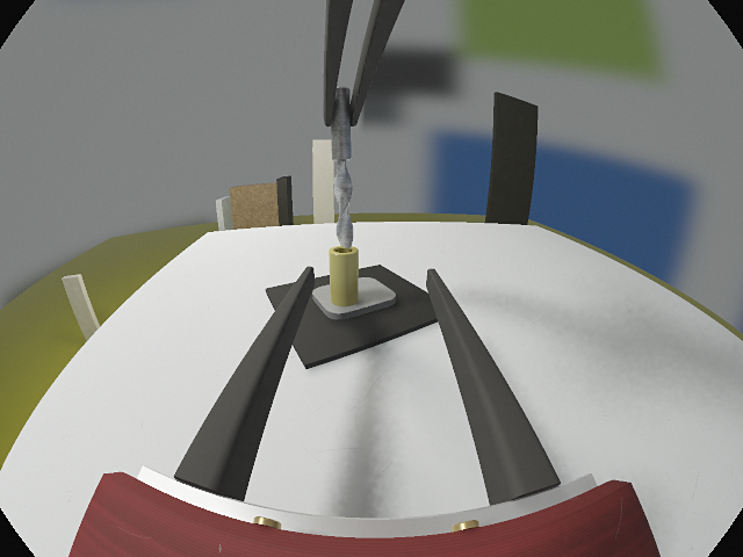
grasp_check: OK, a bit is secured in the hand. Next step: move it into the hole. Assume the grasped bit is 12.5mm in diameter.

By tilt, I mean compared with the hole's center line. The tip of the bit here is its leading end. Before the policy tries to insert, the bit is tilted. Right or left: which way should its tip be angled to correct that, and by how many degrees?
Left, 2 degrees
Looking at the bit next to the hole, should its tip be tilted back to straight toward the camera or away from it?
Its tip should be tilted back toward the camera.
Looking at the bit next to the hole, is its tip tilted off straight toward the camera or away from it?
Its tip is tilted off away from the camera.
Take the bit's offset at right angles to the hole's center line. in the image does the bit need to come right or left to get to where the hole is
left
